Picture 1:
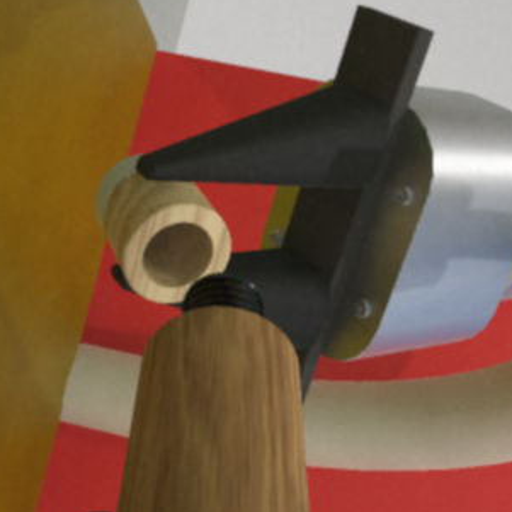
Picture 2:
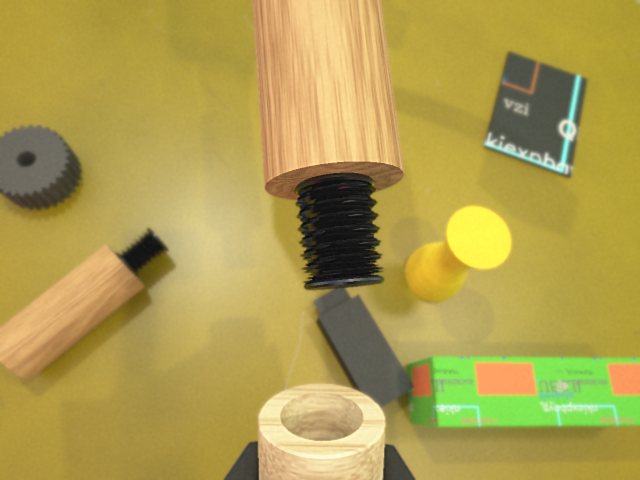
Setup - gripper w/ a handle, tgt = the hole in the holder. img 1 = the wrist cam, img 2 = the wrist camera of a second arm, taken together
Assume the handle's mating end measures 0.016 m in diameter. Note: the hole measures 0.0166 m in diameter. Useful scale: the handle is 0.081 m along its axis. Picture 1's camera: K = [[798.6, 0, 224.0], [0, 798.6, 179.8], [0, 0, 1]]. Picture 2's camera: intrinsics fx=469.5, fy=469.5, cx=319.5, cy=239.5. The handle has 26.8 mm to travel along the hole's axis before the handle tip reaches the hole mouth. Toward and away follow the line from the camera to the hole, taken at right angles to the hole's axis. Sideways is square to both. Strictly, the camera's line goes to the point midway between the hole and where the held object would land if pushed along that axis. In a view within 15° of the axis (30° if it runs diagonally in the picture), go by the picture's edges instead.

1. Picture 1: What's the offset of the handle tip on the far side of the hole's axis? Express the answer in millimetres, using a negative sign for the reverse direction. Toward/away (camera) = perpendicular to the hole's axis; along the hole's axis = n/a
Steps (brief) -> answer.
Picture 1: tip at (223, 304), hole at (178, 255)
Picture 2: tip at (344, 286), hole at (321, 414)
Let g be the gap along the axis, d the offset away from picture 1's camera, and s the offset to the right in picture 1
s ≈ 2.4 mm
In picture 1 it looks 12.6 mm out along the axis: 0.56 g + 0.83 d - 0.01 s = 12.6
In picture 2 it looks 22.7 mm out along the axis: 0.84 g - 0.36 d - 0.4 s = 22.7
Solving: g = 26.9 mm, d = -2.9 mm
=> -2.9
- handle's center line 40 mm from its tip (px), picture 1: (215, 460)
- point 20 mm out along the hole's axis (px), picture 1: (207, 303)
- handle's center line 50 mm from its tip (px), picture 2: (320, 40)
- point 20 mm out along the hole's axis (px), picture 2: (323, 320)
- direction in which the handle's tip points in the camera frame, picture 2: [0.09, 0.98, -0.15]
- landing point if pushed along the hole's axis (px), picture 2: (341, 414)
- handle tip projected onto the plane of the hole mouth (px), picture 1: (181, 240)
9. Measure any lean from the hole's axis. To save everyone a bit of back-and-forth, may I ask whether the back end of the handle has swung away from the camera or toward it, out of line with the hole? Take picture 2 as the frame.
Away
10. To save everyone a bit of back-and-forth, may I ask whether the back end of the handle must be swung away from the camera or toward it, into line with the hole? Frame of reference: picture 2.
Toward
